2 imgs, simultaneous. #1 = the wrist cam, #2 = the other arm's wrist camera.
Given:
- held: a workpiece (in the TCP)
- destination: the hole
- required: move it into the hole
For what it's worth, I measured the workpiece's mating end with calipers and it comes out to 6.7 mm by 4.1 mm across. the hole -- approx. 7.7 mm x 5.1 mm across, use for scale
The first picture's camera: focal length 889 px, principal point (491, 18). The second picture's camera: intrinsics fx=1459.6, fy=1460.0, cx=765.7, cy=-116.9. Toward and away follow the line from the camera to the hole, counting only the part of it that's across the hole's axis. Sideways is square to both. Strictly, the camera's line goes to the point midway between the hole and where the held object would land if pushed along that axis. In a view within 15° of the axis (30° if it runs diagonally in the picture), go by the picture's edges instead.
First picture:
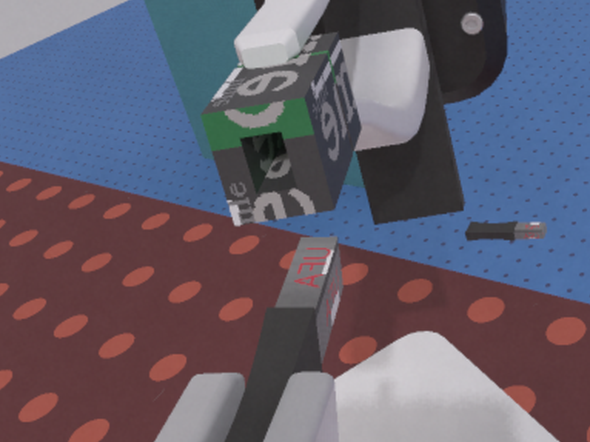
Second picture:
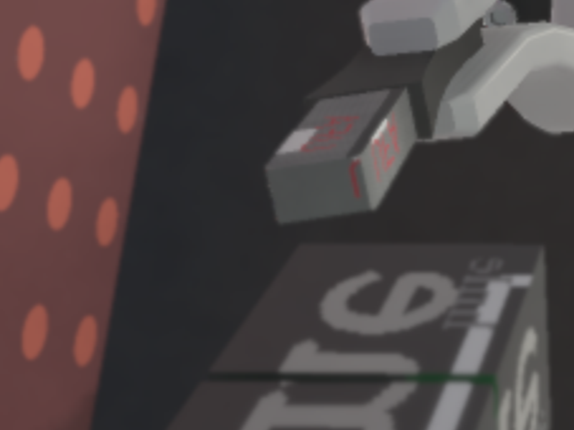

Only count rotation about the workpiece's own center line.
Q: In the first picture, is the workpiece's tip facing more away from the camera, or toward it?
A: away
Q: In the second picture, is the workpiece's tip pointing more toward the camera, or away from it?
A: toward
